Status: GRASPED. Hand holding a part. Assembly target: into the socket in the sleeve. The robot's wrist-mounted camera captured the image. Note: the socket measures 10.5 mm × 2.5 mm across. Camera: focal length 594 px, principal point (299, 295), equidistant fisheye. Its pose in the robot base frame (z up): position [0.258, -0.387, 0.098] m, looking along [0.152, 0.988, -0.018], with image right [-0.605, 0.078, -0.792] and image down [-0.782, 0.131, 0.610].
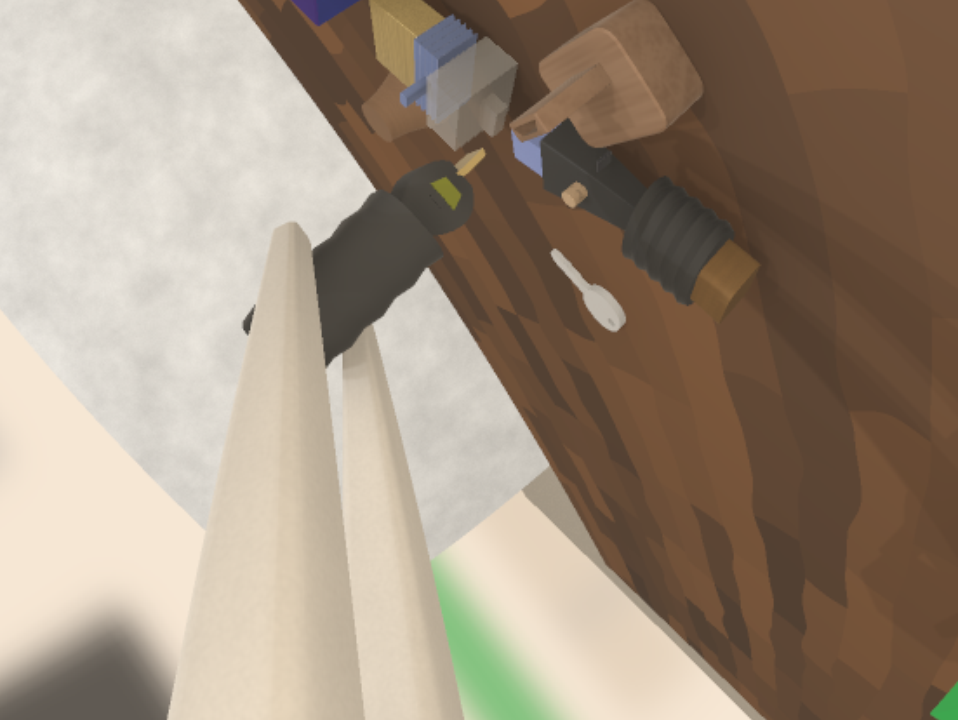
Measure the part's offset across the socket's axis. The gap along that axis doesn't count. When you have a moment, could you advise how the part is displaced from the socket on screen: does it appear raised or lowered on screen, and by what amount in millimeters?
Raised, 2.1 mm
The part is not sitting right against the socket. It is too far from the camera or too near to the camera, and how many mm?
Too near to the camera, by 4.6 mm.
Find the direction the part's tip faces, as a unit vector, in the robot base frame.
[0.11, -0.02, -0.99]
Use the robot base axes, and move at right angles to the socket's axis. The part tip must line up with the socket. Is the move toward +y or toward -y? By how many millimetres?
4.8 mm +y
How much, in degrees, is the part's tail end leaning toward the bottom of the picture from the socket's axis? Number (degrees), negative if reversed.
6
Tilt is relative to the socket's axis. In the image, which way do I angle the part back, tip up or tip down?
Tip down
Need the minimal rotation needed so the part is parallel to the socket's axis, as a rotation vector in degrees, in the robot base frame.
[1, 6, 0]
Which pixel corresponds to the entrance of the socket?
(526, 129)
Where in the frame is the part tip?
(477, 153)
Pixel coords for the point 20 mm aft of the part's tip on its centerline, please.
(406, 223)
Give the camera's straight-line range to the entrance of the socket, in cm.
12.8 cm
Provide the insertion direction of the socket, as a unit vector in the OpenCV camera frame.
[0.79, -0.61, 0.02]
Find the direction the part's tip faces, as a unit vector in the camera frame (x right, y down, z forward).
[0.72, -0.69, 0.01]
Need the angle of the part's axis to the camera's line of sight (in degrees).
68
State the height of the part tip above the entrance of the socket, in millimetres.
14.6
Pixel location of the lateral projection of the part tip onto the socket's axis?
(477, 167)
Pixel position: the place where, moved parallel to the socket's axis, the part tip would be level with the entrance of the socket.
(528, 114)
